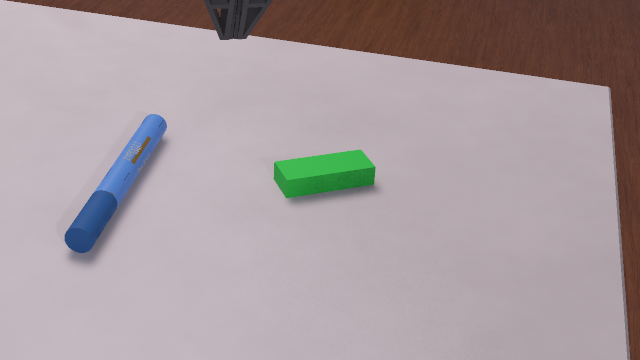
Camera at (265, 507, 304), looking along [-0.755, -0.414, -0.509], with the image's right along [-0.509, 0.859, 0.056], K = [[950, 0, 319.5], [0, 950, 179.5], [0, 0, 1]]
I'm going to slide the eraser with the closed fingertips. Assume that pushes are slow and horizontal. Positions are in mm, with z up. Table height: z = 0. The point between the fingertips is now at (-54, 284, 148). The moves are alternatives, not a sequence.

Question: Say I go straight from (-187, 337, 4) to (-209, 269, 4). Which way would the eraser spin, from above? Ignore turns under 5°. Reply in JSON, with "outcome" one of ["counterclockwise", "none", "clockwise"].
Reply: {"outcome": "counterclockwise"}

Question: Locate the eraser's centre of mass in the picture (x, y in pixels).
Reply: (324, 173)

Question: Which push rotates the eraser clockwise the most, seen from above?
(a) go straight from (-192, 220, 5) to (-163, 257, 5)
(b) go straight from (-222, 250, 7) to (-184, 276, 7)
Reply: (b)

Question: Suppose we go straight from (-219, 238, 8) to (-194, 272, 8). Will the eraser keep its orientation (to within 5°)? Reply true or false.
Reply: false

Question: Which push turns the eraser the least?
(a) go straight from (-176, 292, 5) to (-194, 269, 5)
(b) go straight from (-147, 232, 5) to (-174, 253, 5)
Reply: (b)
